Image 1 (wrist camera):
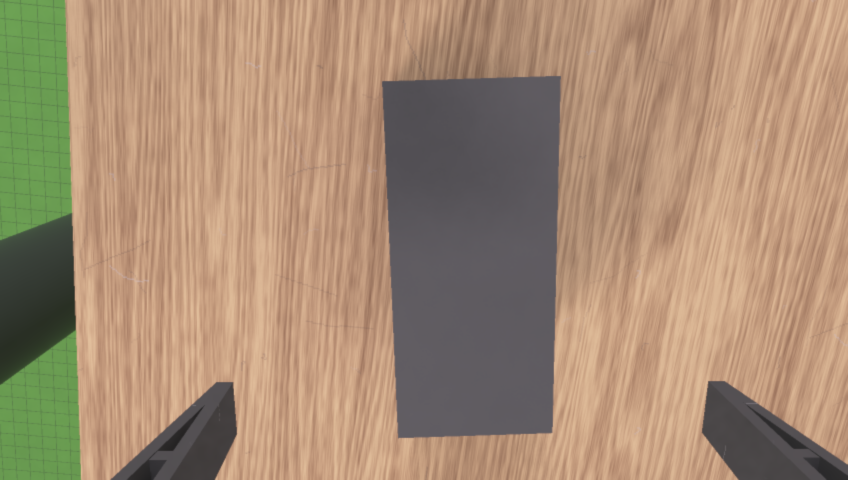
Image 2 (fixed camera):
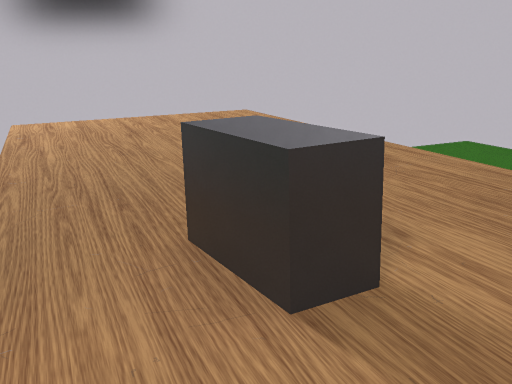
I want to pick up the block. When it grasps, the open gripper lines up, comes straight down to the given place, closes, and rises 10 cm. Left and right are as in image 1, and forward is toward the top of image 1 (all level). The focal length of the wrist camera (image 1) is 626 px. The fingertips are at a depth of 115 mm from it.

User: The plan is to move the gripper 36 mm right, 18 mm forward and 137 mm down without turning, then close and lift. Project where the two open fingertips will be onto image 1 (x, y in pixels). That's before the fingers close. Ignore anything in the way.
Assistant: (424, 186) and (645, 187)

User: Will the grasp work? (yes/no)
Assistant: no

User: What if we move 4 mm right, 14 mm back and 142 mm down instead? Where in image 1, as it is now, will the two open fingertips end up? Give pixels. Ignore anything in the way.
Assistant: (344, 262) and (555, 262)

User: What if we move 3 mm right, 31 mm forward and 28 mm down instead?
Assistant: (276, 211) and (678, 211)
